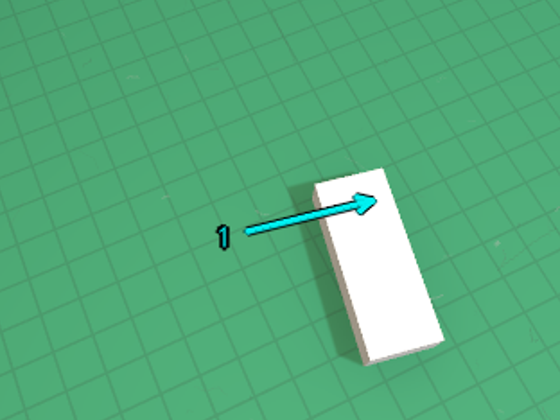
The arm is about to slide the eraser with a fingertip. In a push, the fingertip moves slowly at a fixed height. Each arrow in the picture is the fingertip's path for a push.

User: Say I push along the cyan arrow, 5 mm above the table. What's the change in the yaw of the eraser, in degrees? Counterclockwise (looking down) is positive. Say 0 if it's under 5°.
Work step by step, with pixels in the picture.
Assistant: The push goes from [247, 231] to [372, 200].
In the picture, it goes mostly right.
The center of mass is at [373, 264].
The push's line passes above the center of mass.
Pushing right, above the center of mass, turns it clockwise.
Answer: -40
